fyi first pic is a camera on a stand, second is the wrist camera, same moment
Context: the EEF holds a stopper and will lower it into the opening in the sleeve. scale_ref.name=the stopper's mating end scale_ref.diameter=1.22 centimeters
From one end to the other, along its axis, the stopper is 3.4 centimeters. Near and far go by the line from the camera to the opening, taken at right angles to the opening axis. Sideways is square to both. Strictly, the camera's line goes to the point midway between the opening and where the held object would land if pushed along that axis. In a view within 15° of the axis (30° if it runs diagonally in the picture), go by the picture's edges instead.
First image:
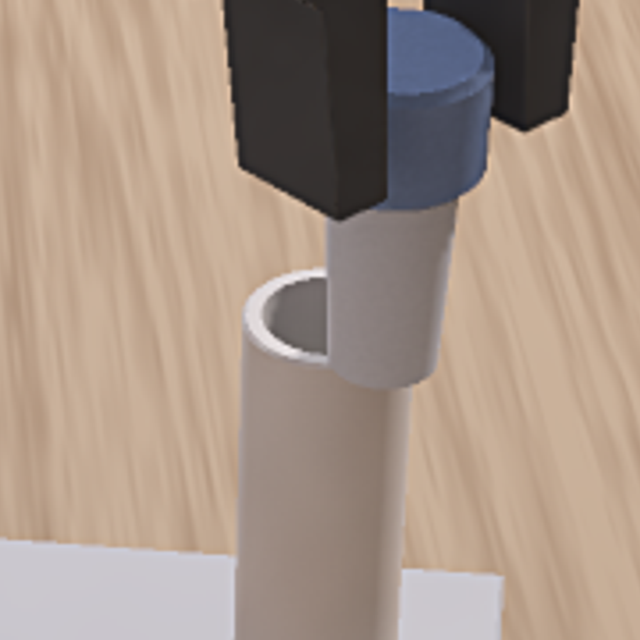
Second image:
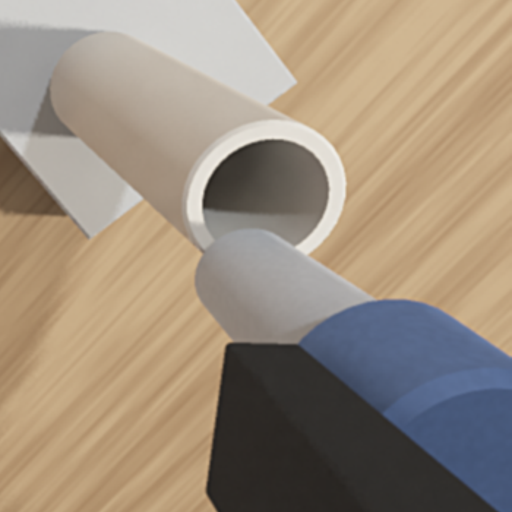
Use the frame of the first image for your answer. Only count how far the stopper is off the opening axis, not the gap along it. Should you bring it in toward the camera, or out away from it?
Out away from it
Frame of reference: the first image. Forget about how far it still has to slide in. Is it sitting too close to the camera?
Yes
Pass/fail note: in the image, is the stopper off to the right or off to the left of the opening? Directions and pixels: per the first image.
Off to the right
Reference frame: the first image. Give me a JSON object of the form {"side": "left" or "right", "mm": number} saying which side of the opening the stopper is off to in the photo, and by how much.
{"side": "right", "mm": 5.3}
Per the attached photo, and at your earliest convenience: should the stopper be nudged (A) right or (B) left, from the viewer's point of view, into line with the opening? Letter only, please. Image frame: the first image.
B
